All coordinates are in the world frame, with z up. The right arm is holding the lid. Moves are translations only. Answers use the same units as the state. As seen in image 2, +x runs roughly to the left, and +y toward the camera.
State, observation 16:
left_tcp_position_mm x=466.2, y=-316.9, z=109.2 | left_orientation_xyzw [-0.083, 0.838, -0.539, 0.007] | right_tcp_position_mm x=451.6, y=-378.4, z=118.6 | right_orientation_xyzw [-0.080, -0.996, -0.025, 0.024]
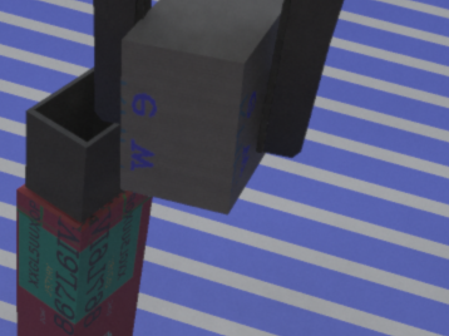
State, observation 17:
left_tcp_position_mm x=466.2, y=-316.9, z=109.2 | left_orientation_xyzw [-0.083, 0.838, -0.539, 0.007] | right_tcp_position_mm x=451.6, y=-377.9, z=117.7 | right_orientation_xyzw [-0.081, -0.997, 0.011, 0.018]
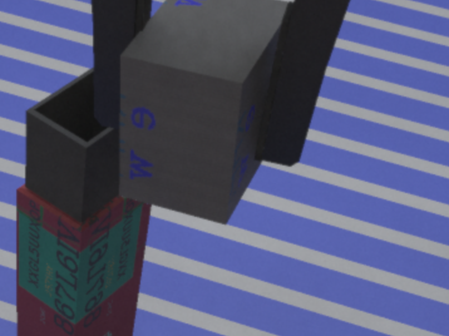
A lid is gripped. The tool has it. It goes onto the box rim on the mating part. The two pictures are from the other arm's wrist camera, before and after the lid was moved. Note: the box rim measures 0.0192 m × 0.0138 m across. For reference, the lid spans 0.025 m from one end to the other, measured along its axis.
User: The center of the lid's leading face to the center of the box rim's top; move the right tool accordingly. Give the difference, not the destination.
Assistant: x=19.4, y=-14.9, z=-1.3

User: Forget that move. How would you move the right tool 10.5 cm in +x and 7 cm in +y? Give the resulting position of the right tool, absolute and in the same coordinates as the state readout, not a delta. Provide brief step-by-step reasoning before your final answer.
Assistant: Now at x=451.6, y=-377.9, z=117.7
Move by x=105.0, y=70.0, z=0.0
x: 451.6 + 105.0 = 556.6
y: -377.9 + 70.0 = -307.9
z: 117.7 + 0.0 = 117.7
So: x=556.6, y=-307.9, z=117.7

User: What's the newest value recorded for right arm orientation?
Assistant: [-0.081, -0.997, 0.011, 0.018]

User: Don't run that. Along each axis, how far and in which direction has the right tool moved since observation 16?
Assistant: x=0.0, y=0.5, z=-0.9
